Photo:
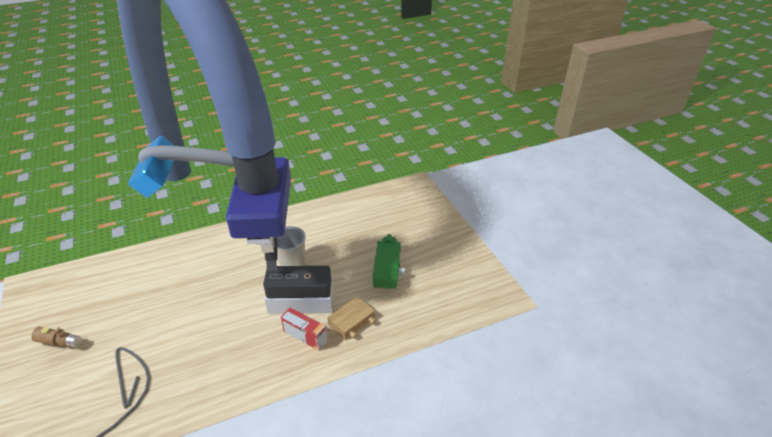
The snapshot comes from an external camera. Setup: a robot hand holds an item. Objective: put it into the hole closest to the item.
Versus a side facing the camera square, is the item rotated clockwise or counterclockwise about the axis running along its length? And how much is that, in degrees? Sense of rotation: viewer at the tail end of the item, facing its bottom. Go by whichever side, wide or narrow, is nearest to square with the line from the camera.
Unclear from this view: somewhere between 17 degrees clockwise and 16 degrees counterclockwise. A closer look or another angle would help.

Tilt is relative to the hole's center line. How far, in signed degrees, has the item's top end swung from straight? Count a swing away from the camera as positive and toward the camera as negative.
+32°

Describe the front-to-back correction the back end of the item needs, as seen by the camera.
Leaning toward the camera

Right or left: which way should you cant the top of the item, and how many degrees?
Left, 8 degrees

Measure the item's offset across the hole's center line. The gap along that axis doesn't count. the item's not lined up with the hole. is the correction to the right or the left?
to the right

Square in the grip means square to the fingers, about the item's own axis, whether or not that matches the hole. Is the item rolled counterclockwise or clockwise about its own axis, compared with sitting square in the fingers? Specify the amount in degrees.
Hard to tell from this view: somewhere between 27 degrees clockwise and 6 degrees counterclockwise. A closer look or another angle would help.

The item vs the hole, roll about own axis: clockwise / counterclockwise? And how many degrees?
Hard to tell from this view: somewhere between 23 degrees clockwise and 10 degrees counterclockwise. I'd look again from closer, or from another side.

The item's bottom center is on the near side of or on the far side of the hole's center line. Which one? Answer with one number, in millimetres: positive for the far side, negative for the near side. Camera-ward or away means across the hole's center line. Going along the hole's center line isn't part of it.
-1.1

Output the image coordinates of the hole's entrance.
(276, 276)

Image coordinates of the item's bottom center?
(271, 270)

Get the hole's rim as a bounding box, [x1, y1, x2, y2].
[270, 274, 281, 277]

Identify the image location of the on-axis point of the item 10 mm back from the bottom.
(271, 261)

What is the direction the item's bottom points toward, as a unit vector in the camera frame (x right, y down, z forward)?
[0.01, 0.99, 0.15]

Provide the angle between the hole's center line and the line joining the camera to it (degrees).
45 degrees

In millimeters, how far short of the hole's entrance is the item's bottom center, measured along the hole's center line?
12.6 mm

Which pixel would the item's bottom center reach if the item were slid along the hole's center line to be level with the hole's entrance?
(273, 277)
